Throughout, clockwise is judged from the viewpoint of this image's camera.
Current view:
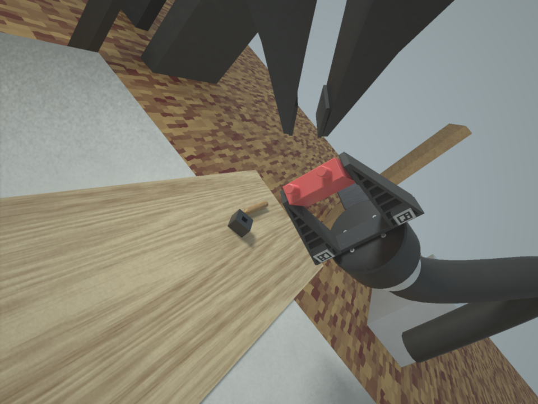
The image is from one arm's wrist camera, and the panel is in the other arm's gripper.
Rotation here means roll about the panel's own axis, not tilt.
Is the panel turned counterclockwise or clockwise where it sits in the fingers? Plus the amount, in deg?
clockwise, 4 deg
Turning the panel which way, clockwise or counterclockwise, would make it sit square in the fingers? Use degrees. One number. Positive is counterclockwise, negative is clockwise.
4
